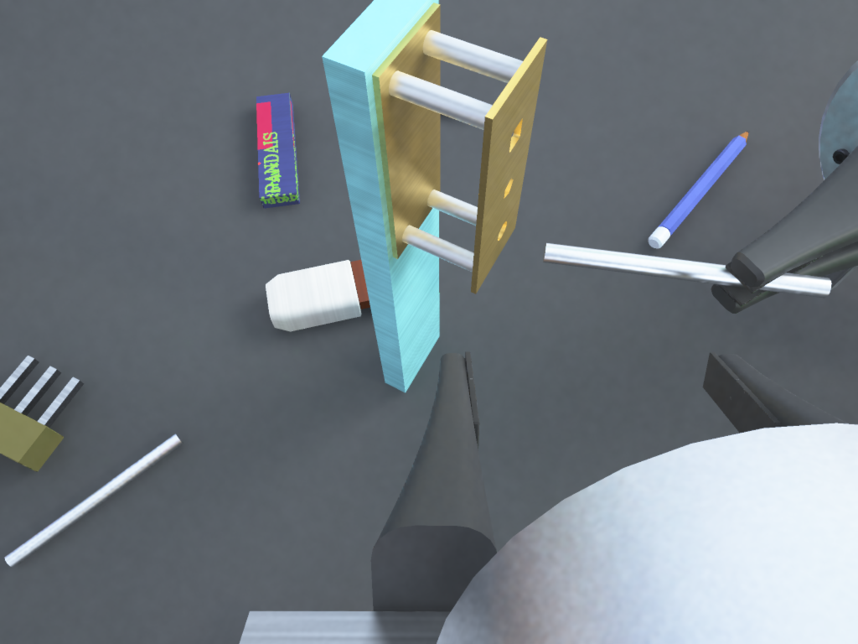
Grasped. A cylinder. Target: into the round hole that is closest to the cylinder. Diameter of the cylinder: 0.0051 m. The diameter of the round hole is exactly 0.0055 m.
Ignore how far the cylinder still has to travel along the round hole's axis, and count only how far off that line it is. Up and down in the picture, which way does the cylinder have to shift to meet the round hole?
Up

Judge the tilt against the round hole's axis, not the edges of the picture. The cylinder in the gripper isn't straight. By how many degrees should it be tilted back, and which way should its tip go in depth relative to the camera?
11.8°, tip away from the camera

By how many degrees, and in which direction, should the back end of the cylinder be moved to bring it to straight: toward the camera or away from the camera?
11.8°, toward the camera

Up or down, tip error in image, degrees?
Down 15.4°
